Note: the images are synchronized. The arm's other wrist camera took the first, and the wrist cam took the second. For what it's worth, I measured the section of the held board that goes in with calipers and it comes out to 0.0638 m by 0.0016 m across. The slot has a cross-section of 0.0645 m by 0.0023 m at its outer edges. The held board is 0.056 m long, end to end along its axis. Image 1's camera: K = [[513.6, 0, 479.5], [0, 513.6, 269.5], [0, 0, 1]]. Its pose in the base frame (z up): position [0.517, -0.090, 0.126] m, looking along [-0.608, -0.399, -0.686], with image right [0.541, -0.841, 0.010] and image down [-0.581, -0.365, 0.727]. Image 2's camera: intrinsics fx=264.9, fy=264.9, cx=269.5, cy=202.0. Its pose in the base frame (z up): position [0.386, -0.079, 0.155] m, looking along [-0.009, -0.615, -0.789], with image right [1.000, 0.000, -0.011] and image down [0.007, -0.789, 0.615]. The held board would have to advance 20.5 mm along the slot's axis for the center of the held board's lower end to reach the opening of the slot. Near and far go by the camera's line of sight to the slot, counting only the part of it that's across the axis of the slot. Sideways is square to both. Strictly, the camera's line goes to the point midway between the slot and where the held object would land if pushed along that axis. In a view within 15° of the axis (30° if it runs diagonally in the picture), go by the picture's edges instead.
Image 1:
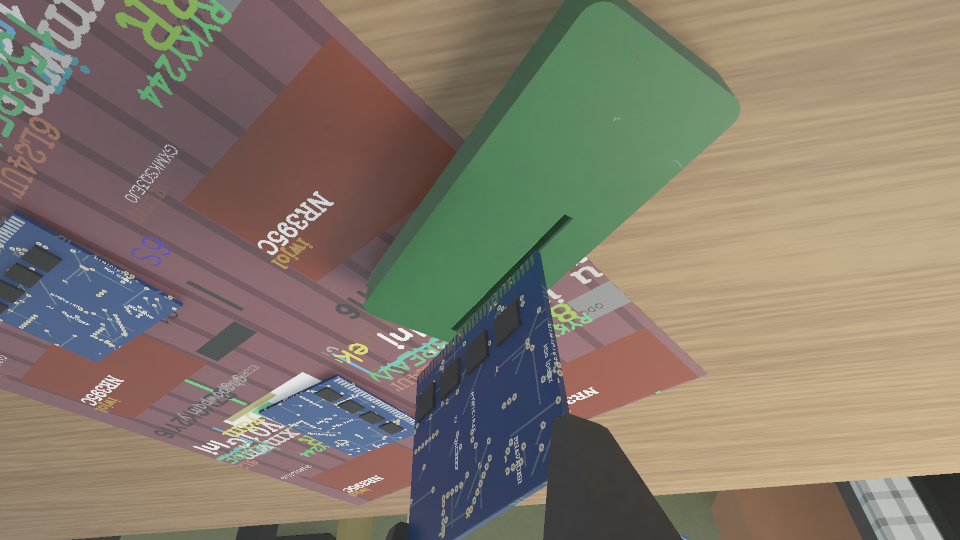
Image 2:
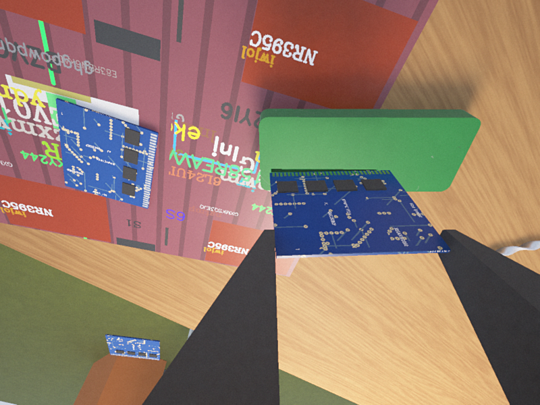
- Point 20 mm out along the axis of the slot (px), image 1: x=506, y=330
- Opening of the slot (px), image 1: x=503, y=280
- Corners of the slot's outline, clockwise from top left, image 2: x=272, y=169, x=375, y=169, x=375, y=173, x=272, y=172
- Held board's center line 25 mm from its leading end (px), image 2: x=341, y=201

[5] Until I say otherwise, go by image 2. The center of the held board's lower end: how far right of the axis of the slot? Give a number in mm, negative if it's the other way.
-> 3

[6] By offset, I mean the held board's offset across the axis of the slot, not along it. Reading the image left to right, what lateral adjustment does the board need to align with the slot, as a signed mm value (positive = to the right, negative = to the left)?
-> -3 mm

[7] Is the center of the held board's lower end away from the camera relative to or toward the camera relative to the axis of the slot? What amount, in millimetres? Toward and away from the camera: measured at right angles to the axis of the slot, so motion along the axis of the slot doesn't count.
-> Toward, 11 mm
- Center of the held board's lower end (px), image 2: x=329, y=172
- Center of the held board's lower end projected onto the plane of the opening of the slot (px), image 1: x=471, y=270
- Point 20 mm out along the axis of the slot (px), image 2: x=329, y=189

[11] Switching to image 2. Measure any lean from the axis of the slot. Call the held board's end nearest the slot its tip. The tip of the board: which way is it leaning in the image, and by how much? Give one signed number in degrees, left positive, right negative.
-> 3°

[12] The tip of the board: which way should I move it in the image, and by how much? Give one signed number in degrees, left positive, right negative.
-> -3°
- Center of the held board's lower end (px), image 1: x=471, y=321
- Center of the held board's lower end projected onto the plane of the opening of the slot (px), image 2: x=323, y=154
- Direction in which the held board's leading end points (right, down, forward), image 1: [-0.04, -0.69, 0.72]
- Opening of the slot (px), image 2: x=323, y=171
